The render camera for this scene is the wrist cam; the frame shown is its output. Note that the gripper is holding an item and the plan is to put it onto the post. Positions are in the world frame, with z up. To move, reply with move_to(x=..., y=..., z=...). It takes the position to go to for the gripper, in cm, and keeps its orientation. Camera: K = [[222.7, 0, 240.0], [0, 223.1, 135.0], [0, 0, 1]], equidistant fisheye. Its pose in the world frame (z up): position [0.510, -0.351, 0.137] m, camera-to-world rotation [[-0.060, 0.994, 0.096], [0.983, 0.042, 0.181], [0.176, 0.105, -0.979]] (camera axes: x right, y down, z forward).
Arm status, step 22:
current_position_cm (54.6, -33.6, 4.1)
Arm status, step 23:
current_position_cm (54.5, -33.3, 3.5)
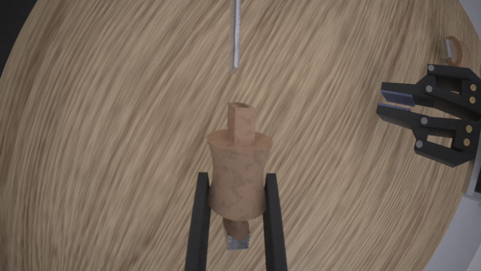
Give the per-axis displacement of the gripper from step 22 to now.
(-0.1, 0.3, -0.6)
